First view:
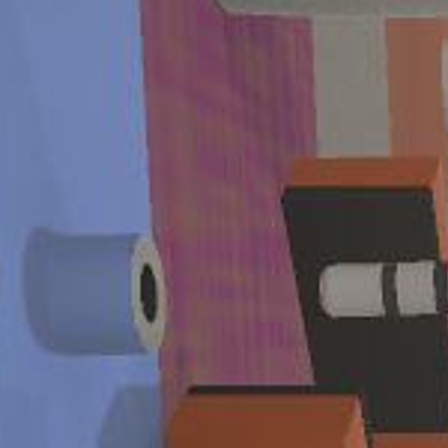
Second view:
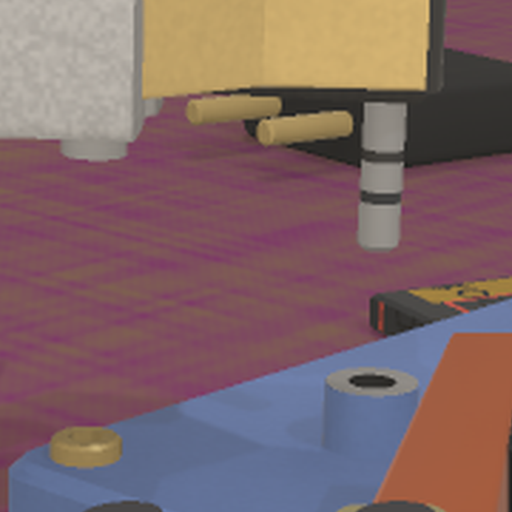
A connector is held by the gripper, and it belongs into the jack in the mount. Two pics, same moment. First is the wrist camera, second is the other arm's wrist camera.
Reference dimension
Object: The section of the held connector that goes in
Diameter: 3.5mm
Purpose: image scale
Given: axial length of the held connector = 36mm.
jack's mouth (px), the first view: (148, 293)
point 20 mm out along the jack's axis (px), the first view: (443, 284)

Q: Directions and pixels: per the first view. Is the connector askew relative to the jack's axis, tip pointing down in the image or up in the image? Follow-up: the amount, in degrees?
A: 0 deg

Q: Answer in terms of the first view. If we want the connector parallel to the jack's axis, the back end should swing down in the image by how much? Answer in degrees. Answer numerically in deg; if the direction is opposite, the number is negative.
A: 0

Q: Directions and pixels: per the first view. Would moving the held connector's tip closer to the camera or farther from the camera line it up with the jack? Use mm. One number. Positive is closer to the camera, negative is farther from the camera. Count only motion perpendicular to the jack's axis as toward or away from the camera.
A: 0.1
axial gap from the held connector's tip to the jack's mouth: 11.9 mm
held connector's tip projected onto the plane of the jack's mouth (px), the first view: (148, 297)
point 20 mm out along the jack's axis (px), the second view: (383, 154)

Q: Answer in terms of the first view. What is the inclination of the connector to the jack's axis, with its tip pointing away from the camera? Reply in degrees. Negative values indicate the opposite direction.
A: 0
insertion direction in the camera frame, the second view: [-0.07, 0.97, 0.23]

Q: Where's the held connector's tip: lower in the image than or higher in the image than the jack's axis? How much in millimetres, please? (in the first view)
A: lower, 0.2 mm
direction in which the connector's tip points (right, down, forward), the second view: [-0.08, 0.97, 0.23]
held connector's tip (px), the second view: (377, 248)
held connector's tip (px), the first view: (323, 291)
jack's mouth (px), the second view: (372, 381)
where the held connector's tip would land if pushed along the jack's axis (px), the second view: (371, 382)
